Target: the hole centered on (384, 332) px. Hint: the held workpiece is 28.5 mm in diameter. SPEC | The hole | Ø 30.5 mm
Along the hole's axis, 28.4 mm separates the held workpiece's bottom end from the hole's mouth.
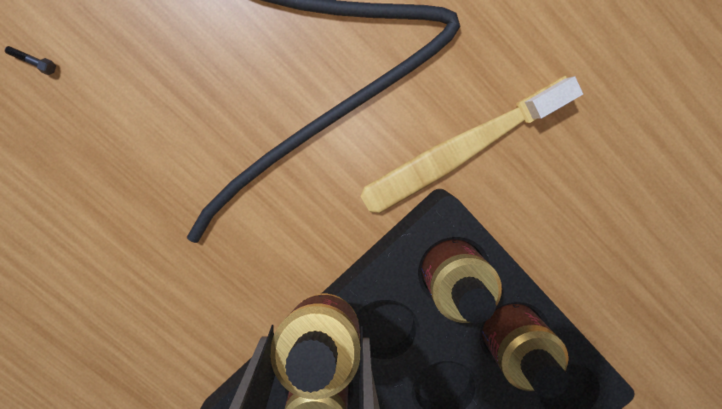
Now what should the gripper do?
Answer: Swing the held workpiece's tail end 16.6 degrees away from the camera, pivoting on its leading end. Move the held workpiece 26.7 mm right and 17.2 mm away from the camera. Then guide it straight in.

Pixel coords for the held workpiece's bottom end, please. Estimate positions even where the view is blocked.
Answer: (324, 329)

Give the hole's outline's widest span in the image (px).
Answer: 63 px

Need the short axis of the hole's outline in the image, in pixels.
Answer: 58 px

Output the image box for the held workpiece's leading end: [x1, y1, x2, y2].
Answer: [293, 298, 354, 360]

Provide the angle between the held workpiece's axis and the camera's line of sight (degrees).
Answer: 12.5 degrees

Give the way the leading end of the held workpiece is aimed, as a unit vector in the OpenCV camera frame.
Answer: [-0.02, 0.10, 0.99]

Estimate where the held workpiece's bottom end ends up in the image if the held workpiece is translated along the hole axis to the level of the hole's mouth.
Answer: (329, 299)

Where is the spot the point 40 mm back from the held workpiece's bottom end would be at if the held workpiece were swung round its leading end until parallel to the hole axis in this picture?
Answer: (312, 395)

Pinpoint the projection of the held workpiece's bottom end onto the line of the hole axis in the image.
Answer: (389, 367)

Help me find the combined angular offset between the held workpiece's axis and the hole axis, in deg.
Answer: 16.6 degrees
